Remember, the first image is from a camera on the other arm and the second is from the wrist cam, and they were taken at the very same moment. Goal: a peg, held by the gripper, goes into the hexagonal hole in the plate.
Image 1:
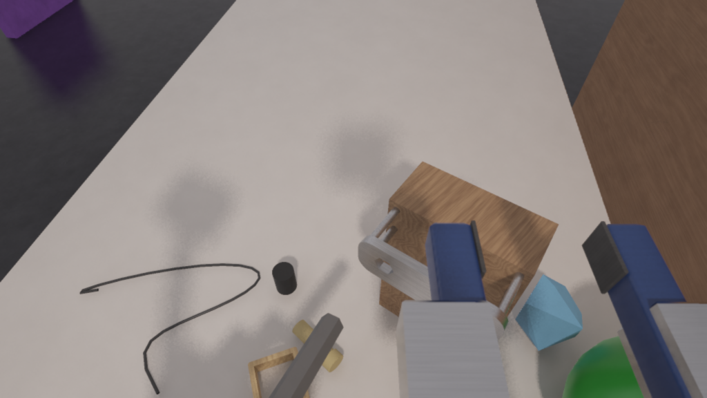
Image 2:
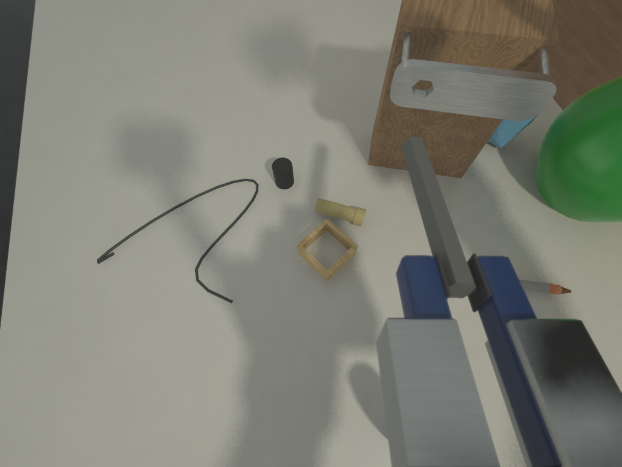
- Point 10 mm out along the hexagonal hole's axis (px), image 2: (422, 100)

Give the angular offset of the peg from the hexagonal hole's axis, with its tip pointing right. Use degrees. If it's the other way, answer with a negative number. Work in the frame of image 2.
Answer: -13

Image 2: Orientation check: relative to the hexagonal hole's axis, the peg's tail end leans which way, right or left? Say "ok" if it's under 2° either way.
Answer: Right
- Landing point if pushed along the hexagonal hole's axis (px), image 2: (417, 88)
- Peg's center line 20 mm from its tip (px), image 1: (314, 351)
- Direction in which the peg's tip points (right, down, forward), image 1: [0.40, -0.49, 0.78]

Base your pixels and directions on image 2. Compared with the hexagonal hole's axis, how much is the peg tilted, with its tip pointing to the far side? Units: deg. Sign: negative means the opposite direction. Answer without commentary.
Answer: 12
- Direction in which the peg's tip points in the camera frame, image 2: [0.00, -0.78, 0.63]
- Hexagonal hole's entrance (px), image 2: (422, 88)
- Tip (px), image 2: (412, 145)
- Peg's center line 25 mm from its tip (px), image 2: (422, 175)
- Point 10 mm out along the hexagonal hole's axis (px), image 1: (374, 278)
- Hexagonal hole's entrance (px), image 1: (383, 266)

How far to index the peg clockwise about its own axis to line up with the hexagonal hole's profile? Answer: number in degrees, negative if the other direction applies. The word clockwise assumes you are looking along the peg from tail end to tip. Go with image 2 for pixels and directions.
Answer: 0

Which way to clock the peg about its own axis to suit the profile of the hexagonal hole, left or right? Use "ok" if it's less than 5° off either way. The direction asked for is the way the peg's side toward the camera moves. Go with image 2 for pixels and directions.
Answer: ok
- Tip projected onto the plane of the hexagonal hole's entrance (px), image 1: (379, 263)
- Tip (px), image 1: (332, 322)

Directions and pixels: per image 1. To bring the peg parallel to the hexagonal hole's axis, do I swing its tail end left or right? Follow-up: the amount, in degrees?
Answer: 6° left

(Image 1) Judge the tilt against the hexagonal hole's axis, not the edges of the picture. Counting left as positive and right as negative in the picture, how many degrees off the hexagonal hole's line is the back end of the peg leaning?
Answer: -6°
